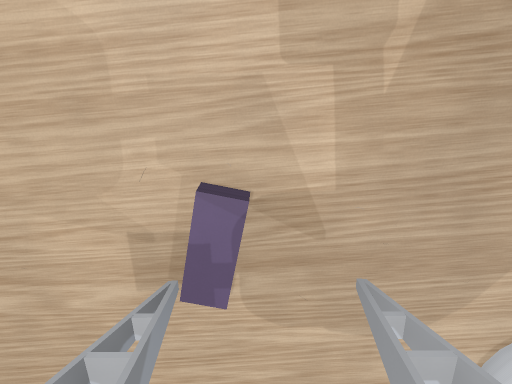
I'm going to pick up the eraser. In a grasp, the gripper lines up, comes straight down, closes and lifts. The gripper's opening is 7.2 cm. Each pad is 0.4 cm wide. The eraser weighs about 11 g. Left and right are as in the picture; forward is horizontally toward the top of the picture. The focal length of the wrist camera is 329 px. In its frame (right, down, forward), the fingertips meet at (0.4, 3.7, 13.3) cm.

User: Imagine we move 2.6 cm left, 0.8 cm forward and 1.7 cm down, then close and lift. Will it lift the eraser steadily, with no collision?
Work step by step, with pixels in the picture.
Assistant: Open fingertips: (127, 247) and (288, 245)
Their height above the table: 0.6 cm
Way in: clear.
The fingers overlap it by 0.6 cm from their tips.
Width at the pads: 2.2 cm
Once gripped, the pads press on it about 10° from head-on.
Weight: about 11 g
Center of mass: (214, 247), 0.1 cm horizontally from the middle of where it's gripped
The pads can hold that.
Answer: Yes

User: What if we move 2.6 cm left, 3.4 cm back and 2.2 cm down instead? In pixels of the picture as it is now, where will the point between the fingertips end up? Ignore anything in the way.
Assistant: (213, 315)

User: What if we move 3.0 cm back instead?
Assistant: (265, 342)

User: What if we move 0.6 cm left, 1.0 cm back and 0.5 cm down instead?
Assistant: (251, 296)

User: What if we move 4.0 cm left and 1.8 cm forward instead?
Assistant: (163, 244)

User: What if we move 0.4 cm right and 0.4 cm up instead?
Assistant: (275, 289)

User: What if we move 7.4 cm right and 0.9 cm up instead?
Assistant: (465, 301)

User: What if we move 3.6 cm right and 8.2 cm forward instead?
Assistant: (383, 66)
